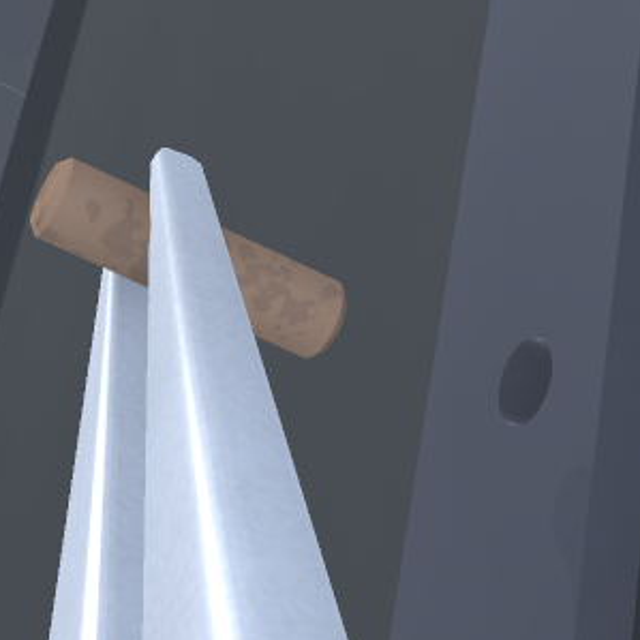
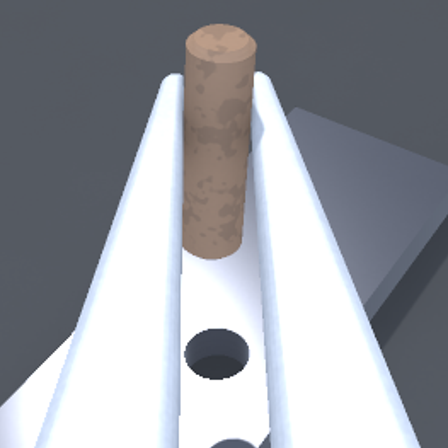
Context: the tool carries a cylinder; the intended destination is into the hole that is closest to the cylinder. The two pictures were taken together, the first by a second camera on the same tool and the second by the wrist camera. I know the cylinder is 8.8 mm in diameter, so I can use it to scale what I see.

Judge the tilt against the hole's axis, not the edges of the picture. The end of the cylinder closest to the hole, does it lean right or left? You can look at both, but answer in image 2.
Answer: It leans left.
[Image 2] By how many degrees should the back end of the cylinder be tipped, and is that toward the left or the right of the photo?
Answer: 4°, toward the left.
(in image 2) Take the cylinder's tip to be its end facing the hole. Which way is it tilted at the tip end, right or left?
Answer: left
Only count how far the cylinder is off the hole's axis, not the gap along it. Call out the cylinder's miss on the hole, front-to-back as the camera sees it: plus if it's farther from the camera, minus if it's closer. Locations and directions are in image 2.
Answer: -0.7 mm
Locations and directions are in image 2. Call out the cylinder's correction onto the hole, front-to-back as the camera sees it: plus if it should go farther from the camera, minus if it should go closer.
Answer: +0.7 mm
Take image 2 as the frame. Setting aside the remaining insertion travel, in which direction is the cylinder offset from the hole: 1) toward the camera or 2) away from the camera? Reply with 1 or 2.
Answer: 1
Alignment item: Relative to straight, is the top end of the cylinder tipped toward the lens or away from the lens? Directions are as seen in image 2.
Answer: The top end is tipped 4° away from the lens.
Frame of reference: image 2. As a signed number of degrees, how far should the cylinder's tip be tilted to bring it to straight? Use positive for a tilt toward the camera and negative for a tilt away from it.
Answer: -4°
